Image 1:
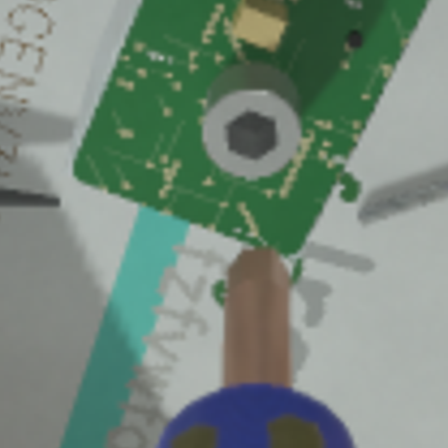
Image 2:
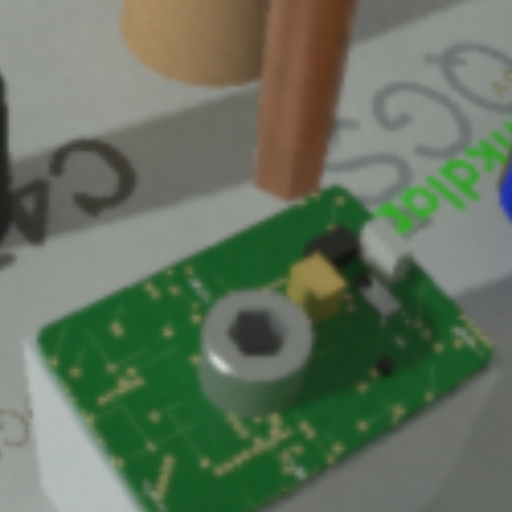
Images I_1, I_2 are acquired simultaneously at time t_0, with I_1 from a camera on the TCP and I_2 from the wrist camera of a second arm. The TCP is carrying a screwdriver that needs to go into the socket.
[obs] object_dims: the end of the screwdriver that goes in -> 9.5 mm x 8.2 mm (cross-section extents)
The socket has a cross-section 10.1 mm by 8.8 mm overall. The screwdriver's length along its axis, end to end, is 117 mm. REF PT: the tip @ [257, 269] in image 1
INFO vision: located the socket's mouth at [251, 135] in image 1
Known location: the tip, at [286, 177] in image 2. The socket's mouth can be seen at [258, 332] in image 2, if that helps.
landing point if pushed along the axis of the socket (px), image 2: [256, 347]
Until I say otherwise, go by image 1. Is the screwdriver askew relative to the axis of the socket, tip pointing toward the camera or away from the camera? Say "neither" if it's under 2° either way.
neither
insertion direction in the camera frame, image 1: [-0.02, -0.42, 0.91]
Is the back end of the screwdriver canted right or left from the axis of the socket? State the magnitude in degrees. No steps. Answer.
0°
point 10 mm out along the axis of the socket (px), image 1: [251, 161]
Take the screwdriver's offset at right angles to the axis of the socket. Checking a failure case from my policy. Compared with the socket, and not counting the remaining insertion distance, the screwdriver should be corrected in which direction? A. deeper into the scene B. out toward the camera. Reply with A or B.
B
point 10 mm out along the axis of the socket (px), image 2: [264, 296]
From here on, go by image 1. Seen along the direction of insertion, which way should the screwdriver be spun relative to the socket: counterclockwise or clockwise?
It should be spun clockwise.
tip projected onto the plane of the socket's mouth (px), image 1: [259, 148]
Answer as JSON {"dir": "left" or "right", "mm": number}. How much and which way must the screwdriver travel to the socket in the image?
{"dir": "left", "mm": 1}
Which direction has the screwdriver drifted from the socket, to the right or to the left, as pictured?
It has drifted to the right.
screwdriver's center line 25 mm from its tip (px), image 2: [309, 30]
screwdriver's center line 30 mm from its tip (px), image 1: [256, 391]
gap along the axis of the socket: 40 mm
